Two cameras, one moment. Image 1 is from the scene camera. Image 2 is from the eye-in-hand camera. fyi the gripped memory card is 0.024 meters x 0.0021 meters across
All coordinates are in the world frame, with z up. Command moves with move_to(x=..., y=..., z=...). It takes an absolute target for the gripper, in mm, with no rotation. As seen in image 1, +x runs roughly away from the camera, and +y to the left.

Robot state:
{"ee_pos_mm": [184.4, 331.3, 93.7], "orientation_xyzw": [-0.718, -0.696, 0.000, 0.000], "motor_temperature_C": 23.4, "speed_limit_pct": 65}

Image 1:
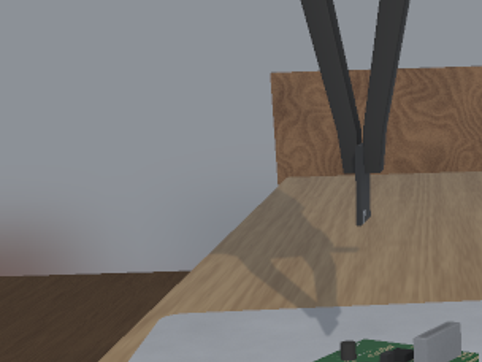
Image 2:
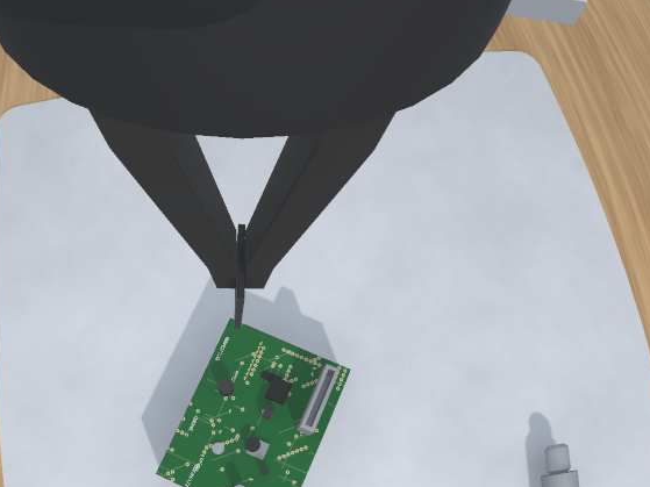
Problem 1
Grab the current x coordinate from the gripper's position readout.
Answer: 184.4
